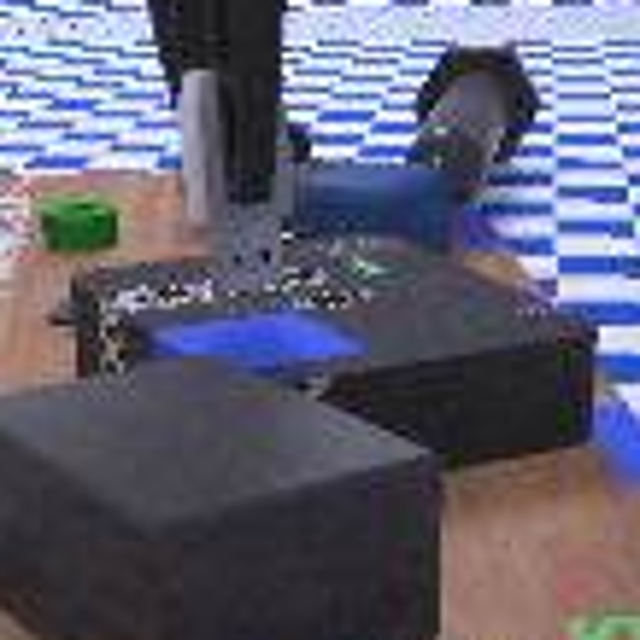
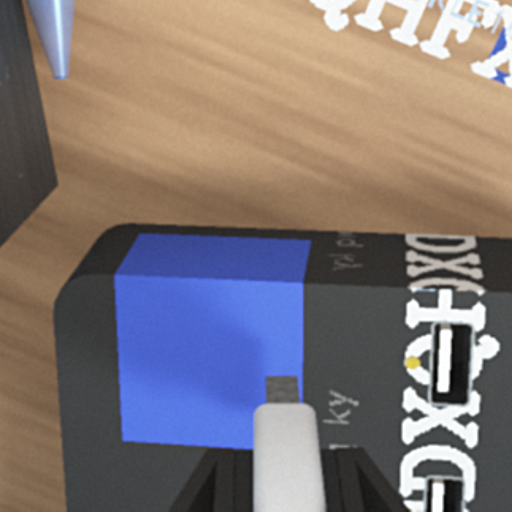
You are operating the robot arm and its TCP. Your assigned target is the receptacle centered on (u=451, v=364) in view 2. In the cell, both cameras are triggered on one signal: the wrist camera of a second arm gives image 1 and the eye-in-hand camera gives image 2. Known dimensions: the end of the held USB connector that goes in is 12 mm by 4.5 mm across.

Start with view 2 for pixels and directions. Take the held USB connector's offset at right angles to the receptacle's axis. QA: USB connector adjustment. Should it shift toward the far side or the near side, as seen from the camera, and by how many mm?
Near side, 6 mm
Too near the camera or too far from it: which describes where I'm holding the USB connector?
Too far from it.
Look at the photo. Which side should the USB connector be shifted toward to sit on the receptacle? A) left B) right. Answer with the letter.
B
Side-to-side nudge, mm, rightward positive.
23 mm
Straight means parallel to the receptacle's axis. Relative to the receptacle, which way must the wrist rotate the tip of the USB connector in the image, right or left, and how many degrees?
Right, 7 degrees
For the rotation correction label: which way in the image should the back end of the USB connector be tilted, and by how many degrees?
Left, 7°
